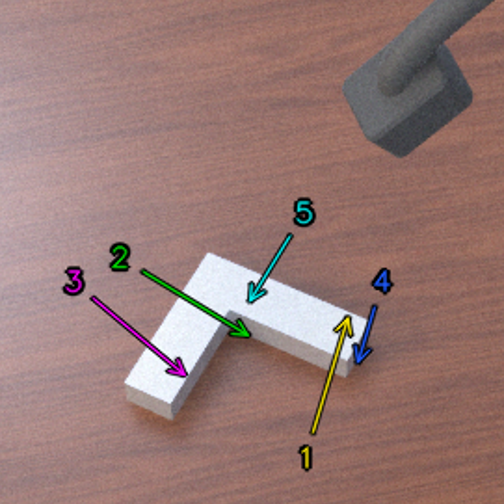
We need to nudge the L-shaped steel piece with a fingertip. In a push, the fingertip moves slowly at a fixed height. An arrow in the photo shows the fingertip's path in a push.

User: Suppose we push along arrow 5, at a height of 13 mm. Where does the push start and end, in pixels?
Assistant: From [290, 235] to [250, 300]

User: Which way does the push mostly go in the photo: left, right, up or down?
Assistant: down

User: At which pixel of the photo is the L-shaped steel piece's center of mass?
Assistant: [237, 330]

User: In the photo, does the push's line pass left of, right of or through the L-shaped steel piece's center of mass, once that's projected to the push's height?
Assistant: Through it

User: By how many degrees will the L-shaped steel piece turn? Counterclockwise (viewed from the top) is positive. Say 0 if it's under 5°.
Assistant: 0
